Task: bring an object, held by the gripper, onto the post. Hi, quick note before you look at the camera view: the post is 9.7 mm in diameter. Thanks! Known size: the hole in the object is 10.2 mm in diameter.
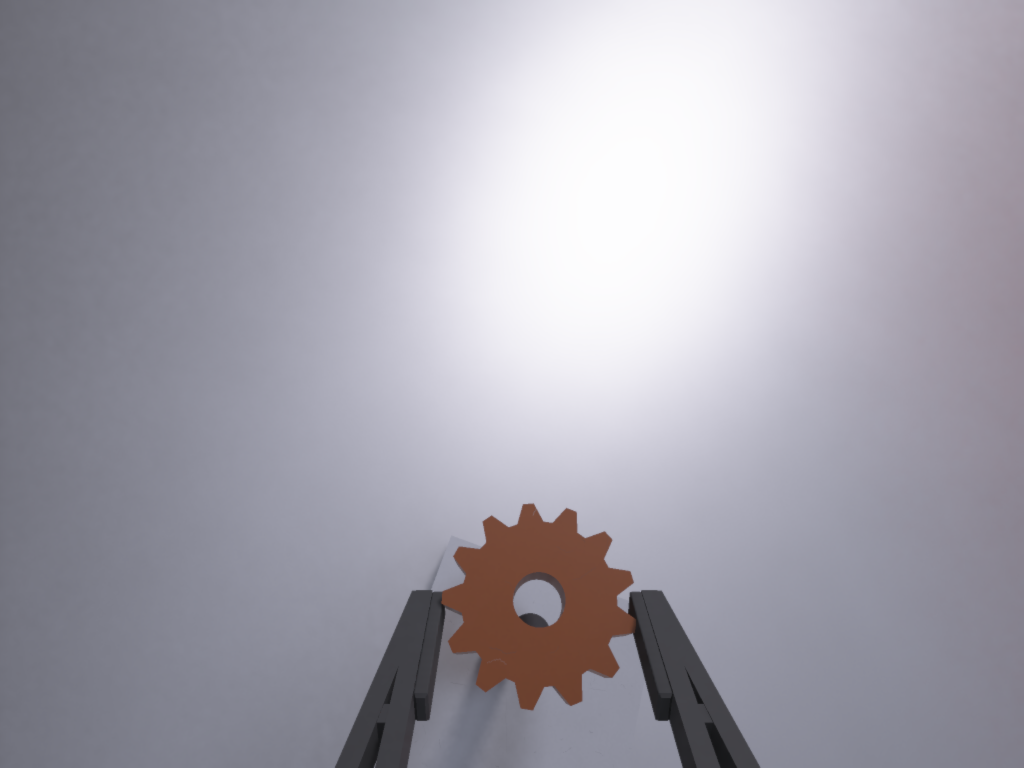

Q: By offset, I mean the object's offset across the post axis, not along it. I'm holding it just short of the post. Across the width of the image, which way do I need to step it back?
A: To the right.
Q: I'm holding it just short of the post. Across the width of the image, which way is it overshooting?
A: To the left.
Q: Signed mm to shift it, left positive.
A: -1.4 mm
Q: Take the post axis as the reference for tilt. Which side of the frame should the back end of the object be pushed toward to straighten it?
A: Right
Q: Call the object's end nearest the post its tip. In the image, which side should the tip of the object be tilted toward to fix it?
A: Left
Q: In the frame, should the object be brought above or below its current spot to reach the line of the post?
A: Below
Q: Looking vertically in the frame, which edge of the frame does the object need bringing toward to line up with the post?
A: The bottom edge
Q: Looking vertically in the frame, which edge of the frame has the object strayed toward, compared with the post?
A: The top edge
